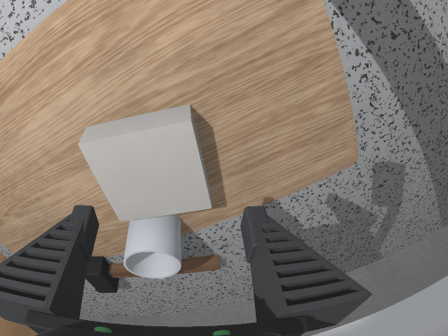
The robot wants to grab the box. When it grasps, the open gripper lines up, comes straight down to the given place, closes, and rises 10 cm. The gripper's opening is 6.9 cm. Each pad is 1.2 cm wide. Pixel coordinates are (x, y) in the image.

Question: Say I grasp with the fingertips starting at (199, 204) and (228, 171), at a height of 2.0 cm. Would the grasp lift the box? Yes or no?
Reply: No
